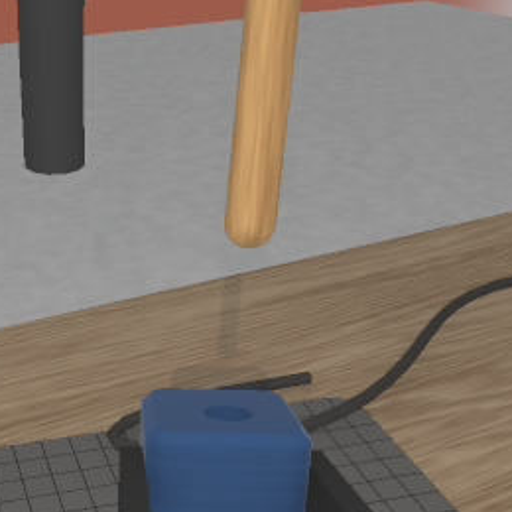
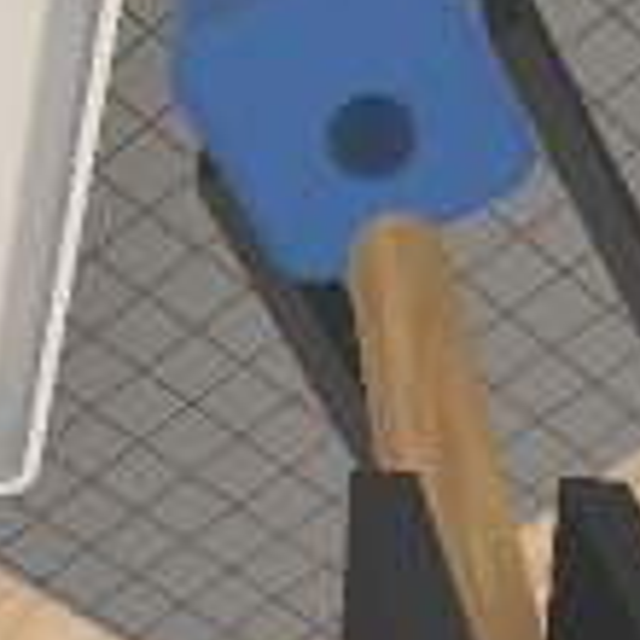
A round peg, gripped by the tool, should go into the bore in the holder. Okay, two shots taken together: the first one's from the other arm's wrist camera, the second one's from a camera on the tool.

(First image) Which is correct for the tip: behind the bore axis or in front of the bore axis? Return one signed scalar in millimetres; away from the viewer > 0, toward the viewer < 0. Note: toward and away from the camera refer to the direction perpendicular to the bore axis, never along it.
2.3
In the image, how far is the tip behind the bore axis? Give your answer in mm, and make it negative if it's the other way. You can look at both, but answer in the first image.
2.3
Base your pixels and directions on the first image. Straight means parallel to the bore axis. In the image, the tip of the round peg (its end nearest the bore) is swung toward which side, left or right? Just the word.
left
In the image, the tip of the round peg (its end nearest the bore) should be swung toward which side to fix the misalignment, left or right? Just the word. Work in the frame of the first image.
right
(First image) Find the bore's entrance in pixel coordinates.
(227, 413)
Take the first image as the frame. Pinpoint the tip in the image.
(247, 247)
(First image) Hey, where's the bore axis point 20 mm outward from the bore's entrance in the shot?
(237, 283)
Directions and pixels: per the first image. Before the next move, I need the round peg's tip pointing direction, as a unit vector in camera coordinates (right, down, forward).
[-0.06, 0.97, 0.25]
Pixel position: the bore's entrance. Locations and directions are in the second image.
(372, 137)
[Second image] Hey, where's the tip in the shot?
(395, 243)
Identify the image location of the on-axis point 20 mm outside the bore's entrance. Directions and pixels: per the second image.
(387, 244)
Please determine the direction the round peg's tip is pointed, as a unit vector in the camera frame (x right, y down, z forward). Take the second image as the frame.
[0.02, -0.44, 0.90]
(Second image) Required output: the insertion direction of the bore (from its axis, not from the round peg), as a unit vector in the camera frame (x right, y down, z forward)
[0.03, -0.50, 0.87]
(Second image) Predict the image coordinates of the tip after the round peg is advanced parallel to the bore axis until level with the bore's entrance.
(376, 109)
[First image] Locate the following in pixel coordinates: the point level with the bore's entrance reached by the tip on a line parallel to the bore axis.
(235, 409)
